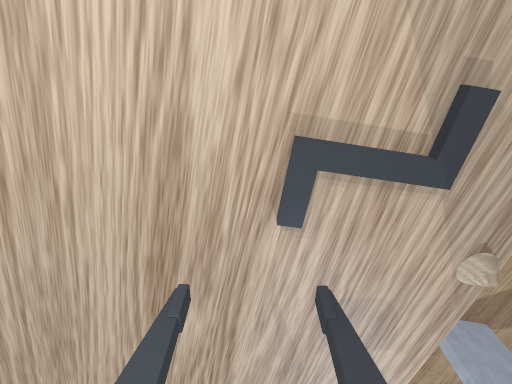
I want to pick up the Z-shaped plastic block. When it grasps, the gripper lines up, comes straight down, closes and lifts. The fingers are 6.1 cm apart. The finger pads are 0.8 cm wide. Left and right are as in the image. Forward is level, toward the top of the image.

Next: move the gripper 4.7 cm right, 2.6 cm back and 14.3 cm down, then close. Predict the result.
It's held firmly, and lifts cleanly.

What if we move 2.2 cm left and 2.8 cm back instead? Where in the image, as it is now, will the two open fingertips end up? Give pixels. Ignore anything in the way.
[154, 331] and [268, 332]

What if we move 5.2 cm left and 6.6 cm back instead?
[114, 374] and [217, 375]

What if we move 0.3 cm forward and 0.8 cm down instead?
[193, 275] and [312, 276]

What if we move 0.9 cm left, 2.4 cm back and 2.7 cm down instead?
[189, 287] and [288, 288]
